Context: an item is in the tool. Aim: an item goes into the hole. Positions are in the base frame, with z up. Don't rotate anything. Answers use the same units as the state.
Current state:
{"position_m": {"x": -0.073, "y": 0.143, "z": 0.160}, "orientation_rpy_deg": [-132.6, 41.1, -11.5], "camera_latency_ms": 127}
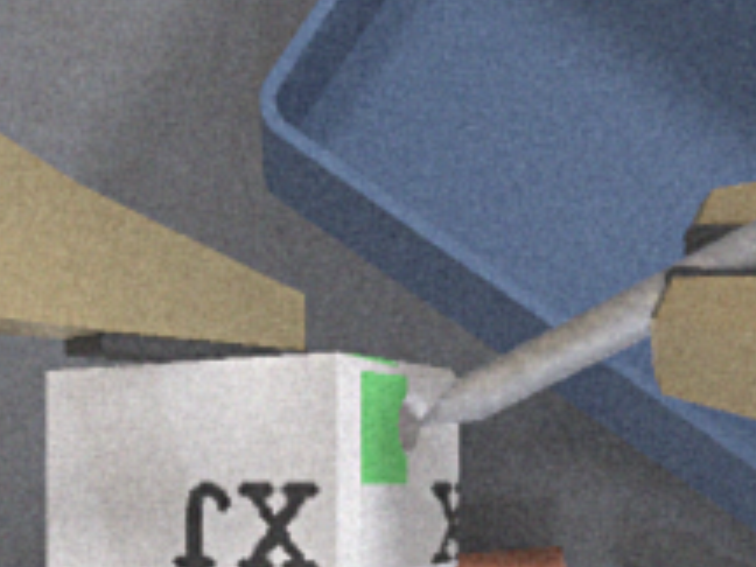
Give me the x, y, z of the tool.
{"x": -0.073, "y": 0.143, "z": 0.160}
